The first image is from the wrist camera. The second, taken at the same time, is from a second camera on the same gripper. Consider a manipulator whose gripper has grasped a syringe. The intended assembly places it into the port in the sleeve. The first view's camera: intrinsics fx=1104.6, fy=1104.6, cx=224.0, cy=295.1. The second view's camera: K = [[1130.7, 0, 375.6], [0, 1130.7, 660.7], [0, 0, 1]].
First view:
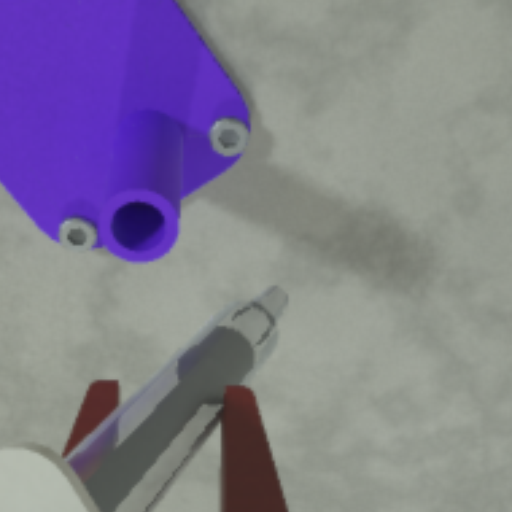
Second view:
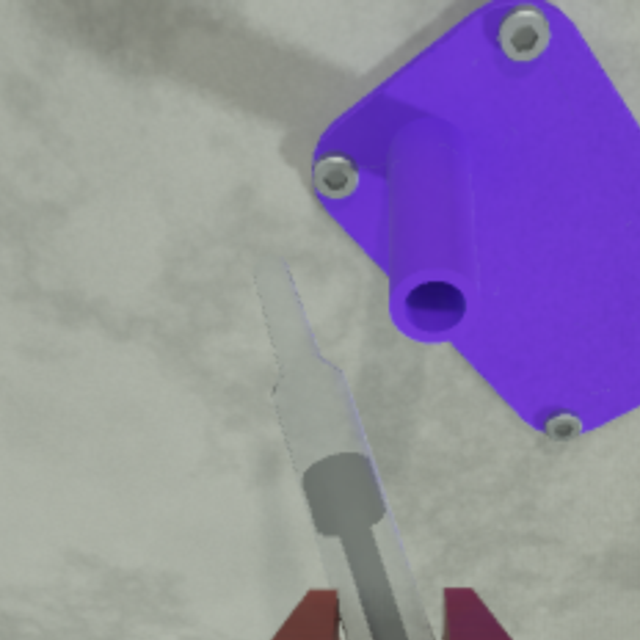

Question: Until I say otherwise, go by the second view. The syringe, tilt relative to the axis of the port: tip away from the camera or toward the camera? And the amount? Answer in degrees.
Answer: toward, 13 degrees
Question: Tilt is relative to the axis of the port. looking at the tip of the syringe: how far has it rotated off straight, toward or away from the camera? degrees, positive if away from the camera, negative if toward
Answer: -13°
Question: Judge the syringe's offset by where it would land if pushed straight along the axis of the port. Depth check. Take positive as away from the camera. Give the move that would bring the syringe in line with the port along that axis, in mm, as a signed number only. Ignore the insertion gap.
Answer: +8.1
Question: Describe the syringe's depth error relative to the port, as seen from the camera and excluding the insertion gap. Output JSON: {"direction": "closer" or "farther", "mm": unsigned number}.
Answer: {"direction": "closer", "mm": 8.1}
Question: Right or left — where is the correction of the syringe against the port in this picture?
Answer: Right
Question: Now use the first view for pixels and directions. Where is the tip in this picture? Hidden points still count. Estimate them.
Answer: [274, 300]
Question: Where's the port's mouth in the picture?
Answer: [138, 226]
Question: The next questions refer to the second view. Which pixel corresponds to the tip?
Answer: [269, 268]
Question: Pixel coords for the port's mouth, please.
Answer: [434, 307]
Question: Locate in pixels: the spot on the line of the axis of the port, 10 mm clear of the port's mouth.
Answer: [437, 359]
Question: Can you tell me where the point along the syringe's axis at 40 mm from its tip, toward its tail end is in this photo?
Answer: [361, 552]
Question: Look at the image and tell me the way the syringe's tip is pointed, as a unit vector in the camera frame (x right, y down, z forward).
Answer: [-0.29, -0.90, 0.33]
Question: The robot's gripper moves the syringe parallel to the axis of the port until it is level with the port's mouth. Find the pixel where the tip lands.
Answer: [271, 248]
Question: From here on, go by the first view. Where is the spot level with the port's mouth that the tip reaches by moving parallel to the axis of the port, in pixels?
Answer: [272, 287]
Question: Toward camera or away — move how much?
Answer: 10.3 mm toward the camera.
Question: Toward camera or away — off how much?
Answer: 10.3 mm away from the camera.
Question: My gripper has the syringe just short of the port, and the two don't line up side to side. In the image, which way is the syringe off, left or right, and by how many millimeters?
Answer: Right, 20.0 mm
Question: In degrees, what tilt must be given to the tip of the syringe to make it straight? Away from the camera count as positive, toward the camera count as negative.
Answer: -15°
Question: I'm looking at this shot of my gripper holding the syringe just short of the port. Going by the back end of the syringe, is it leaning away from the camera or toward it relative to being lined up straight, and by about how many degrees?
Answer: Toward the camera, 15°
